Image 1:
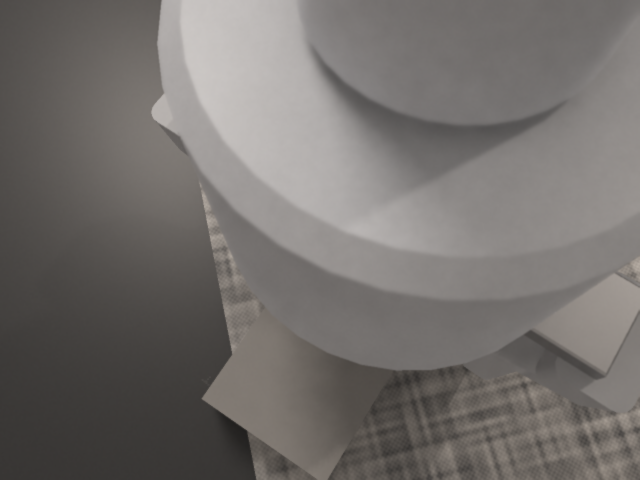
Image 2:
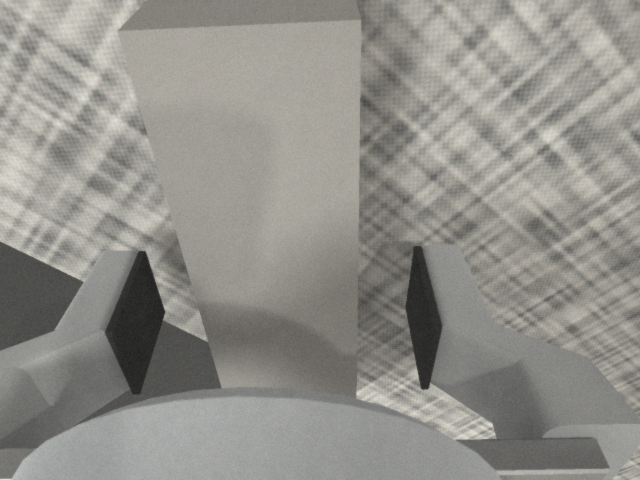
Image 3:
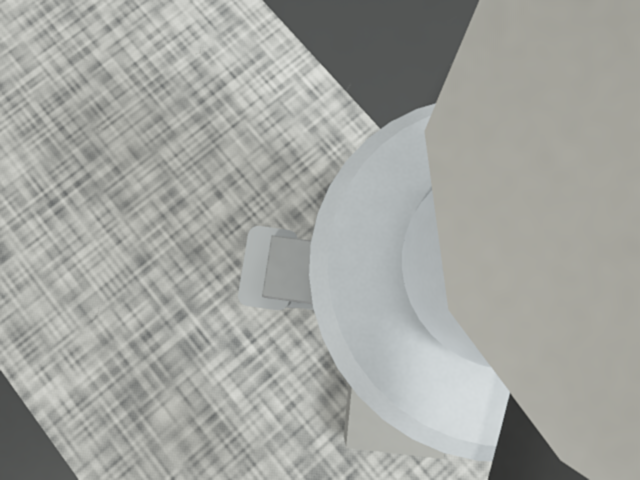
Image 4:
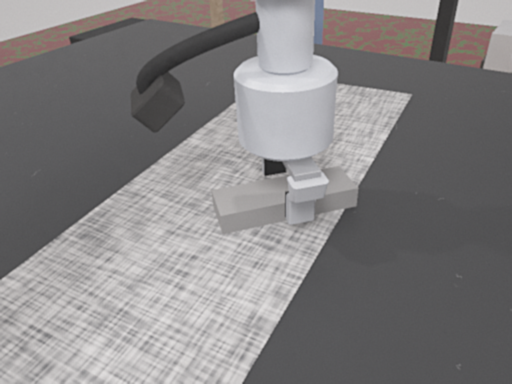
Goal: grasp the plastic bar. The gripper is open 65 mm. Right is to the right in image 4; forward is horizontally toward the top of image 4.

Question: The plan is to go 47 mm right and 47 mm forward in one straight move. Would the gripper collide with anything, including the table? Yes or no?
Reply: Yes
